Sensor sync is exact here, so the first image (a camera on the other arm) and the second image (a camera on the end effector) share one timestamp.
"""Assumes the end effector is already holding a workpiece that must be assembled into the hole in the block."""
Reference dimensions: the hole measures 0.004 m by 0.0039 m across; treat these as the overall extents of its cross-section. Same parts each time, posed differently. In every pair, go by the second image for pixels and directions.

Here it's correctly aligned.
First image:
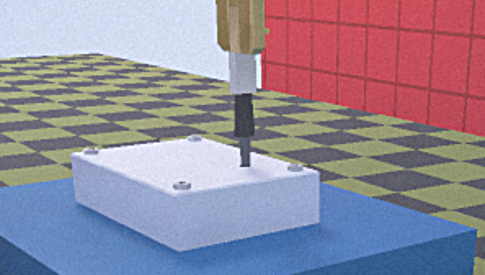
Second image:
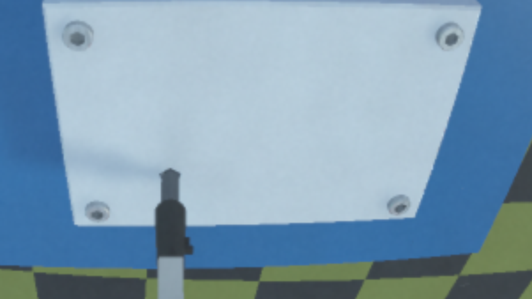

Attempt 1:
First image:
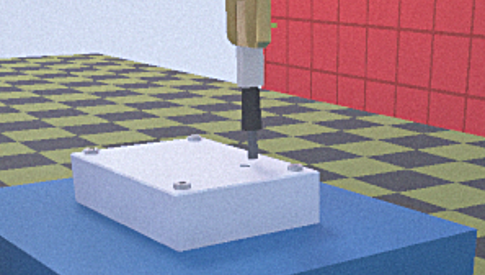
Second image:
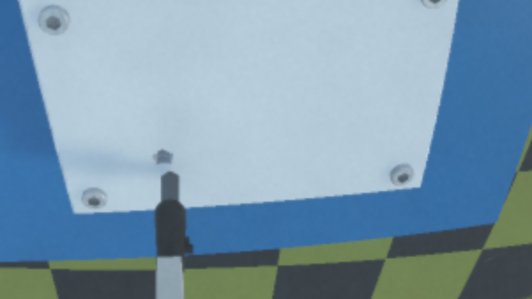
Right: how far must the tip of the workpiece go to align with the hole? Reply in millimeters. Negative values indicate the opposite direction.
-1.4

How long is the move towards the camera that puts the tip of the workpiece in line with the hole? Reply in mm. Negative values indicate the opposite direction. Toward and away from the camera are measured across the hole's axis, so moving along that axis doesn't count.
+3.5

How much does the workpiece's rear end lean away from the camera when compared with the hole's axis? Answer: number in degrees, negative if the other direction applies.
0

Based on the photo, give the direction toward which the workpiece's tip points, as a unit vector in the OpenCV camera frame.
[0.01, -0.59, 0.81]

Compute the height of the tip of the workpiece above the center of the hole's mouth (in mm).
1.7

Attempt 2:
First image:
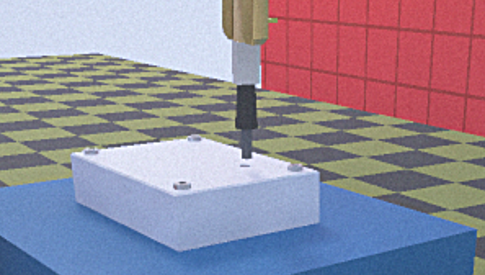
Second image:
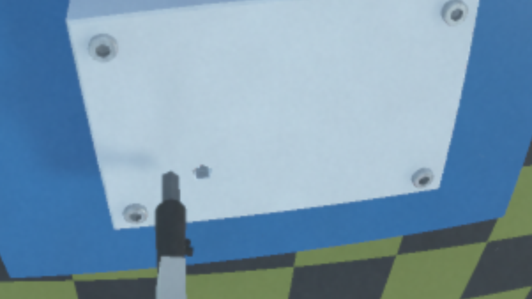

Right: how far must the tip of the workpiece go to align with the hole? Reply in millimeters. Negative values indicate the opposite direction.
+6.4

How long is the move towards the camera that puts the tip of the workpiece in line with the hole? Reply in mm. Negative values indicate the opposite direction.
-3.5

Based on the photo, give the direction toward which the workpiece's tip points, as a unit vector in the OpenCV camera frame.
[0.01, -0.59, 0.81]

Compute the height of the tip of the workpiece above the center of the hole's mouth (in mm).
3.9

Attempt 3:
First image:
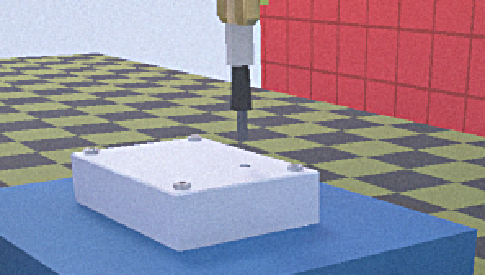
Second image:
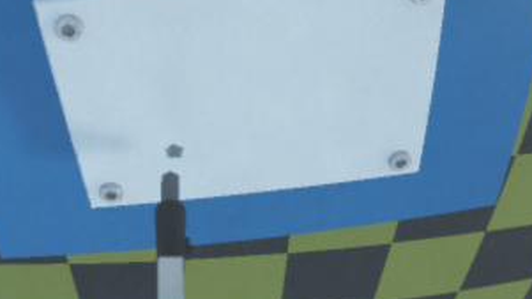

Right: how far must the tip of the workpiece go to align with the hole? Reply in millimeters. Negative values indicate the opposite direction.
+0.9

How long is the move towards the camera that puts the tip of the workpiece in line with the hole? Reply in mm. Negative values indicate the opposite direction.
-1.2

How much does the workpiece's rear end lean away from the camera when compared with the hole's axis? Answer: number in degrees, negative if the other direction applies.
0

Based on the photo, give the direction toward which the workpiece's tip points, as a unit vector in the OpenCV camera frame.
[0.01, -0.59, 0.81]

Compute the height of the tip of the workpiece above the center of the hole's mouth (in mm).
8.5

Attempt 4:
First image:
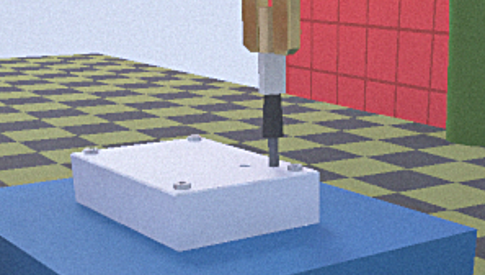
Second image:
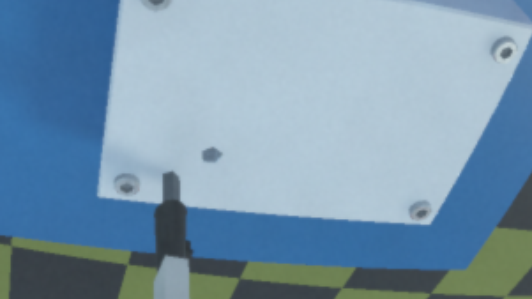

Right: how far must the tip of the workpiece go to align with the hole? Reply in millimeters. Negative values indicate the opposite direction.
+7.9

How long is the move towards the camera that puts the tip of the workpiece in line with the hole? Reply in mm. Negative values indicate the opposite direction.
+5.0

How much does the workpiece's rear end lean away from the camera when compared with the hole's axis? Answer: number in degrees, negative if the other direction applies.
0

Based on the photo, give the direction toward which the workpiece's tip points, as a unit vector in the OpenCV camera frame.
[0.01, -0.59, 0.81]

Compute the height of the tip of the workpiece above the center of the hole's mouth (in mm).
0.1
